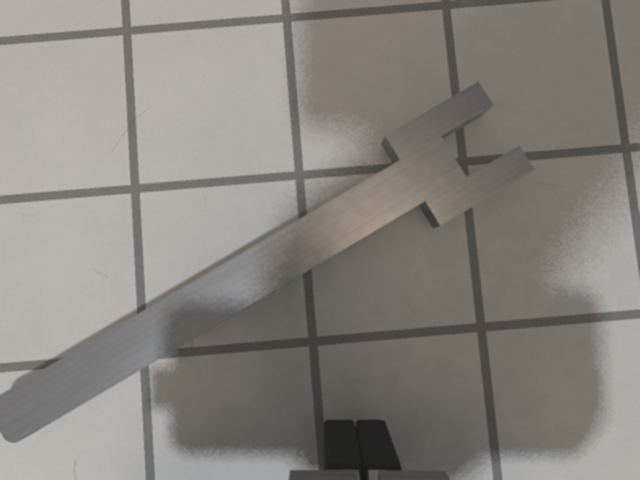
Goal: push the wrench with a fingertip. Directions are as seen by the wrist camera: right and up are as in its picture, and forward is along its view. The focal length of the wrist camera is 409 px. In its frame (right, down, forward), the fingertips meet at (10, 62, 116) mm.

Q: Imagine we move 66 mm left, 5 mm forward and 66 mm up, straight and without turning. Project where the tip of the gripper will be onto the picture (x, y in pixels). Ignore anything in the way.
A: (128, 226)

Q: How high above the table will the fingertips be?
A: 4 mm

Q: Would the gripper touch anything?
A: Yes.
